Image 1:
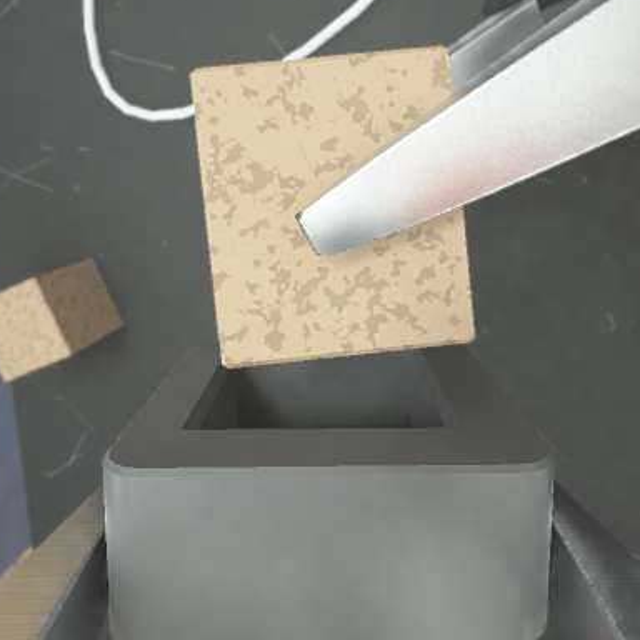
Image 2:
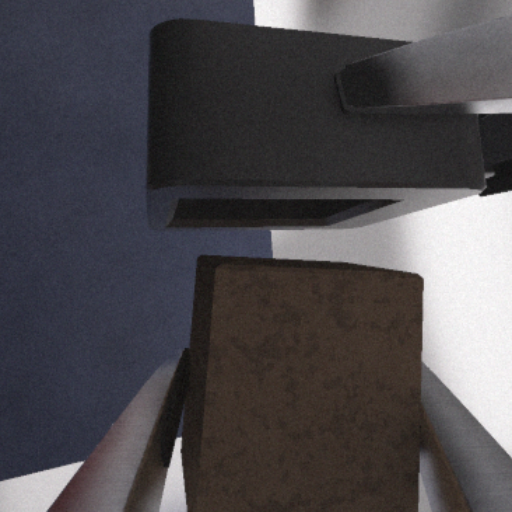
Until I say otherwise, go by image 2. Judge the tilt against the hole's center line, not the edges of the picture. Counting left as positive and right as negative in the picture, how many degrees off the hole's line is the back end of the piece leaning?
5.8°
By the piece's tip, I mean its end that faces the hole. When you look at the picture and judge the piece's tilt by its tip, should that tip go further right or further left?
The tip should go further left.
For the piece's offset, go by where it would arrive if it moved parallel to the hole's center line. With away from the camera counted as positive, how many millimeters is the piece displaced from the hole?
-3 mm
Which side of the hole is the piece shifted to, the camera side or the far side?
The camera side, 3 mm.
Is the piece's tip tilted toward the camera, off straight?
Yes.
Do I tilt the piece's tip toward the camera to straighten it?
No.
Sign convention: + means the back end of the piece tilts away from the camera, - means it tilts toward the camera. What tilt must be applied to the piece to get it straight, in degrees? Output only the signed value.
-4.6
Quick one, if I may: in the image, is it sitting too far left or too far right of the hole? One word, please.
right
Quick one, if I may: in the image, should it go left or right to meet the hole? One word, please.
left
